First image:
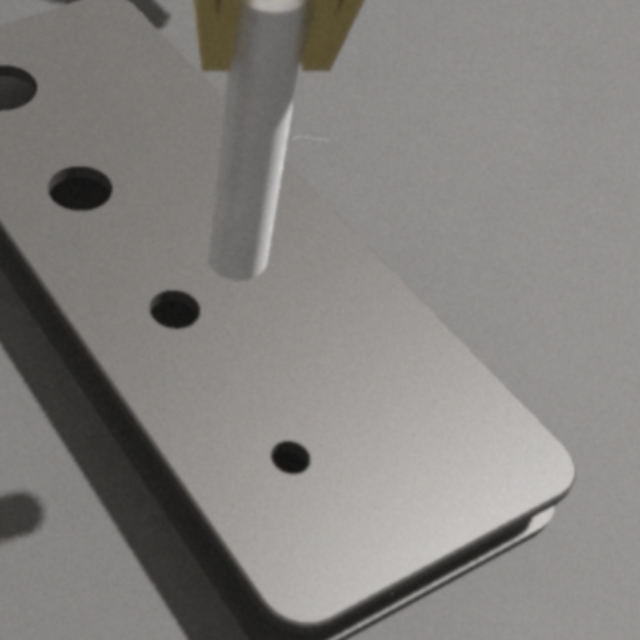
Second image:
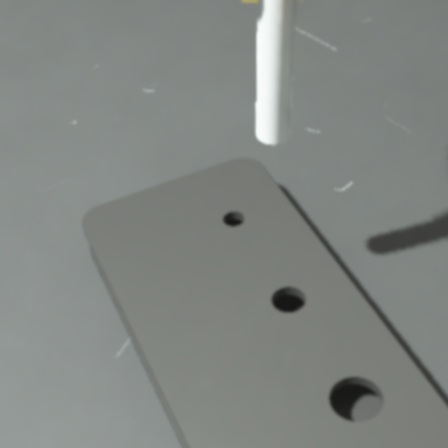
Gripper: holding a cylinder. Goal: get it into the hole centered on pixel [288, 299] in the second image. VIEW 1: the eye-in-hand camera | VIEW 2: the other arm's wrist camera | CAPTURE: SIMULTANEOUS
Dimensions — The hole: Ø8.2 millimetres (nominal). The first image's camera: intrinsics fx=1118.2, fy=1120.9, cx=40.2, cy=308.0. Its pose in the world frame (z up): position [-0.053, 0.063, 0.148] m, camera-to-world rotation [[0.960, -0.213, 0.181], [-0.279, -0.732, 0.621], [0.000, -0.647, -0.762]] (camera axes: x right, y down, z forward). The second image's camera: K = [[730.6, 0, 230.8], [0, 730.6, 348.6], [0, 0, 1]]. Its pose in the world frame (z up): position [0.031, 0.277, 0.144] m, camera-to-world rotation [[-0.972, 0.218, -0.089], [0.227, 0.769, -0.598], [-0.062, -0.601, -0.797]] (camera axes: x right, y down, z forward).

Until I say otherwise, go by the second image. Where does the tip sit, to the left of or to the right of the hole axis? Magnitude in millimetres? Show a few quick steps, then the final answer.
Tip at (273, 136), hole at (288, 299)
Gap along the axis ≈ 32.0 mm
Pushed straight in, it lands at (275, 241)
Its miss has a component of 12.5 px to the left
Scale that way ≈ 4.1 px/mm
Offset = 12.5 / 4.1 = 3.0 mm
Final answer: 3.0 mm left
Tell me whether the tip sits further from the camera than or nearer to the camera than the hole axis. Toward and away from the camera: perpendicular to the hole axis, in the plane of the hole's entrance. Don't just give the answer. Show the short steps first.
The second image: tip at (273, 136), hole at (288, 299)
The first image: tip at (236, 262), hole at (174, 309)
Let g be the gap along the axis, d the offset away from the second image's camera, and s the offset to the right in the second image
s ≈ -3.0 mm
In the second image it looks 35.6 mm out along the axis: 0.65 g + 0.76 d + 0.01 s = 35.6
In the first image it looks 7.0 mm out along the axis: 0.65 g - 0.74 d - 0.15 s = 7.0
Solving: g = 32.1 mm, d = 19.4 mm
Final answer: further
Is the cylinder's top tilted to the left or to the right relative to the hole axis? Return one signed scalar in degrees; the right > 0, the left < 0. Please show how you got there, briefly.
Tip at (273, 136)
20 mm back along its center line: (276, 51)
If it were straight, that would be at (271, 51)
The difference has a component of 4.4 px to the right
At about 5.11 px/mm, that's 4.4 / 5.11 = 0.9 mm
Its top leans asin(0.9 / 20) = 3° that way, so its tip points to the left
Final answer: 3
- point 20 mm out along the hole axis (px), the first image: (187, 220)
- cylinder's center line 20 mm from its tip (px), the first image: (253, 141)
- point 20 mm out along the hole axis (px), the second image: (288, 238)
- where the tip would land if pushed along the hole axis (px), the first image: (207, 409)
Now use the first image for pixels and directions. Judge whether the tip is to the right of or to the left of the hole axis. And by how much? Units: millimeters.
7.5 mm right
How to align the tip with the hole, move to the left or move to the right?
left
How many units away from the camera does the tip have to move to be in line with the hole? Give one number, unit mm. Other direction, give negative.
18.2
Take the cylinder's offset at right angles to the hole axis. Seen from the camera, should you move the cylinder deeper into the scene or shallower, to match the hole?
Deeper
